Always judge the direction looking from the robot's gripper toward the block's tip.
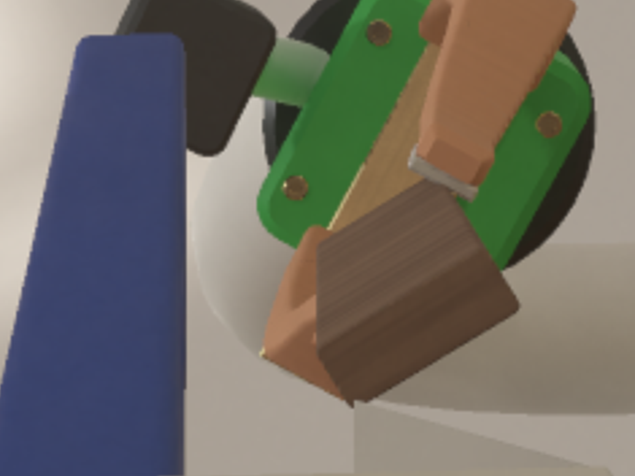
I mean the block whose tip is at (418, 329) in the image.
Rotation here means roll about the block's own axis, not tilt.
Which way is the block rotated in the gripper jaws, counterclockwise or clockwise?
Counterclockwise

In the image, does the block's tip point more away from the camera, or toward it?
Toward
